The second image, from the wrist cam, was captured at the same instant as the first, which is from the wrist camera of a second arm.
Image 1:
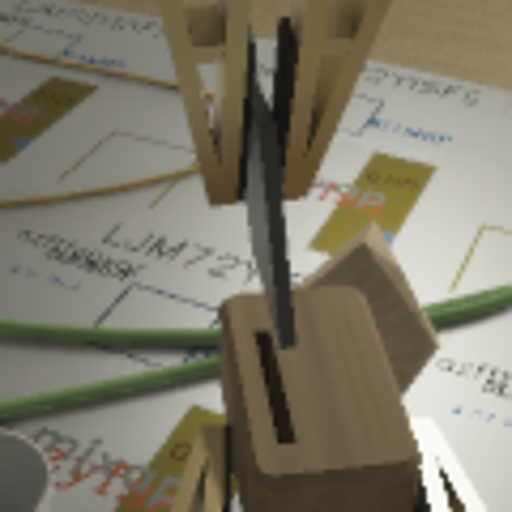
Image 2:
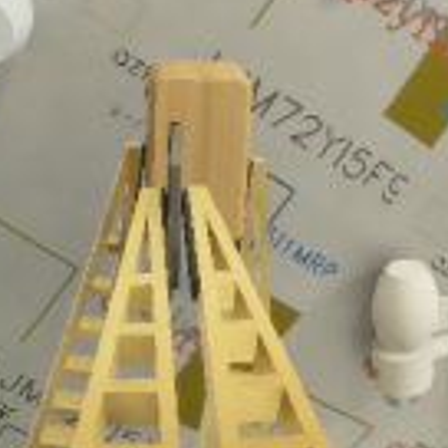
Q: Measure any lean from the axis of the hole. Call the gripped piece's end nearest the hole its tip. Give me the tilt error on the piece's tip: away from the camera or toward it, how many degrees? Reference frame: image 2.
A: Away from the camera, 3°

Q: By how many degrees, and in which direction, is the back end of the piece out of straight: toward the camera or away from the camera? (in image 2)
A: 3°, toward the camera

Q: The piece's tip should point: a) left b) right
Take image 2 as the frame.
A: a

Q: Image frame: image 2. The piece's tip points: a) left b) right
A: b

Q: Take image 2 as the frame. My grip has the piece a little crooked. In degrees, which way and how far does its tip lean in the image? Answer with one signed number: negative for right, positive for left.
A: -5°

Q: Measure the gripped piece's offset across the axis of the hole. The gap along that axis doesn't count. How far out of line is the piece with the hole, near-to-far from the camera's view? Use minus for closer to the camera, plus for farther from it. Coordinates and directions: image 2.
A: -2.8 mm
